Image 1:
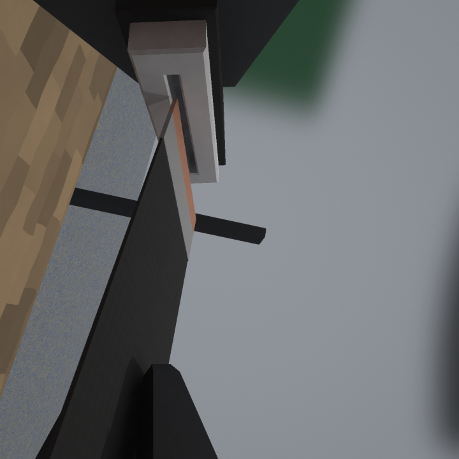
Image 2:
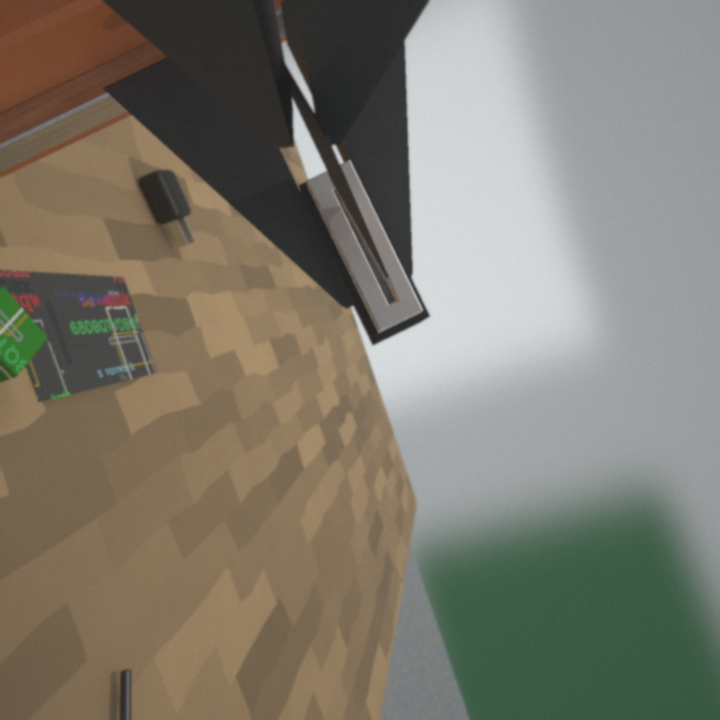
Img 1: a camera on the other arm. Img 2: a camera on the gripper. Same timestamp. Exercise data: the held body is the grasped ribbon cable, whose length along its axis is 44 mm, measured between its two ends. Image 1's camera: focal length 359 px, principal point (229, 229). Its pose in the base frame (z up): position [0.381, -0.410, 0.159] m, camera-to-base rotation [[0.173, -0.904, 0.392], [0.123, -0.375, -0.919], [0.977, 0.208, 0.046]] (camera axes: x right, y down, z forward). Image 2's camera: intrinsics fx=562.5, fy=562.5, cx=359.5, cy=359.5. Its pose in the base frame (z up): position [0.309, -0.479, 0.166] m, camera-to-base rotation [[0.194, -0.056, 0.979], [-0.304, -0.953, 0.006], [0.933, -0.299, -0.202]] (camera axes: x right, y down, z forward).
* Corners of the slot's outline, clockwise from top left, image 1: (166, 76), (178, 76), (197, 174), (189, 174)
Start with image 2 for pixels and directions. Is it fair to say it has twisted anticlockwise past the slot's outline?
Yes
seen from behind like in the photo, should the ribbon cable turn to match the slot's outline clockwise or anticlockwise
clockwise
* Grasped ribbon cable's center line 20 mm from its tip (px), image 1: (162, 264)
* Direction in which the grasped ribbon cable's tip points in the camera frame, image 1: [0.06, -0.72, 0.69]
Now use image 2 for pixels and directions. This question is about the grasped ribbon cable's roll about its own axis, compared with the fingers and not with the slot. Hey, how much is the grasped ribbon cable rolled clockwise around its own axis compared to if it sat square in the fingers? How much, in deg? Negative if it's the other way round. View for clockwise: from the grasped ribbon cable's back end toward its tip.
-23
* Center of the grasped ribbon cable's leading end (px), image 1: (186, 167)
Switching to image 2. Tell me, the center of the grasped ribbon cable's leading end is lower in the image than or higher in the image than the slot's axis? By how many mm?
2.2 mm lower
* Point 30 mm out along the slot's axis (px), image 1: (181, 327)
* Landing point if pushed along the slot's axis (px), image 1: (186, 144)
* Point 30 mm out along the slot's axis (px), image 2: (367, 199)
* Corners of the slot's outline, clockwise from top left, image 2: (333, 189), (340, 185), (396, 300), (388, 304)
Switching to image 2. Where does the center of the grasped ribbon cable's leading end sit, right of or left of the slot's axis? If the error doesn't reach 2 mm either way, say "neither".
neither
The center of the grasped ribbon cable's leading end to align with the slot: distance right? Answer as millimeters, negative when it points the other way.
-1.0
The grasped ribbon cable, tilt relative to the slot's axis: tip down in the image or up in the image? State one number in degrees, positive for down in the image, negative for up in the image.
17
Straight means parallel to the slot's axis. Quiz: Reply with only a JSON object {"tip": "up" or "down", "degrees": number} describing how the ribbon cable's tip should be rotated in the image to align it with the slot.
{"tip": "up", "degrees": 17}
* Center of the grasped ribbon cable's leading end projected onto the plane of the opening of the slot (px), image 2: (370, 256)
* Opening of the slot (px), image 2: (364, 245)
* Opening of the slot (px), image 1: (184, 135)
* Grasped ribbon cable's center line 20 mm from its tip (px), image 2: (341, 188)
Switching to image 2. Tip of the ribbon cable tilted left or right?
Right
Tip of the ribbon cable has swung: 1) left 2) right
2
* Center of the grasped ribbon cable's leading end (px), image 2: (370, 251)
